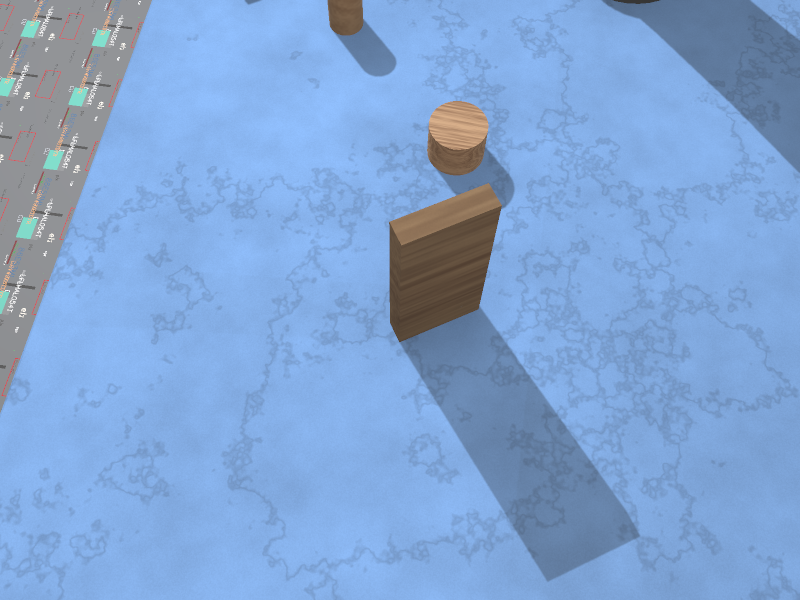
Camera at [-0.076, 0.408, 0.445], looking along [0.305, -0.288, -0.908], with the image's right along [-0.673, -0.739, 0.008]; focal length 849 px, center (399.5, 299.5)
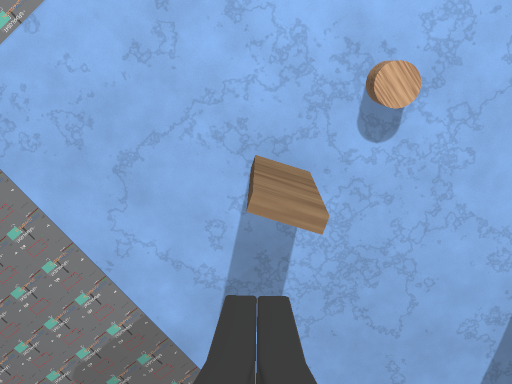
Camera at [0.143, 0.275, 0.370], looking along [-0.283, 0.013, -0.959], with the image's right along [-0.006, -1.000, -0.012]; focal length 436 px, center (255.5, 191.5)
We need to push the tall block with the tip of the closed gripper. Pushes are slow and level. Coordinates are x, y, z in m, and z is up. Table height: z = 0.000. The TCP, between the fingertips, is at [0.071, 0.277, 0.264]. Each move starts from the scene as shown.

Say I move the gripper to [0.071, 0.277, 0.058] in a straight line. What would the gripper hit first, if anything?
The tall block

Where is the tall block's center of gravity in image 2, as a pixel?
[283, 188]

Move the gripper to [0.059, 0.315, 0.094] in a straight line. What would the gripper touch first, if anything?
Nothing
